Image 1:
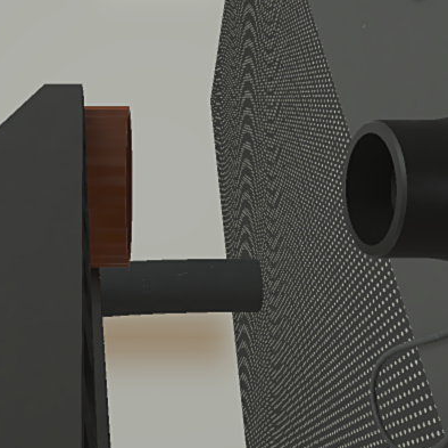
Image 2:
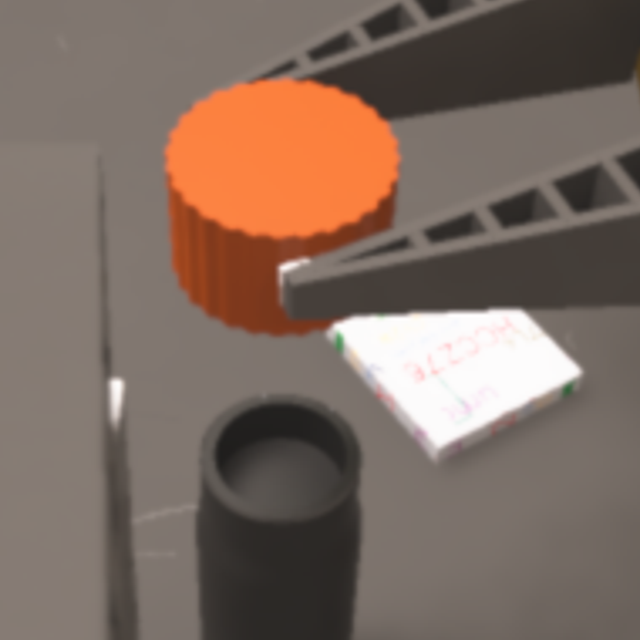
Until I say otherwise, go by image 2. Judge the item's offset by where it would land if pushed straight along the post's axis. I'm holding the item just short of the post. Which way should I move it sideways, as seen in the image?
Right.
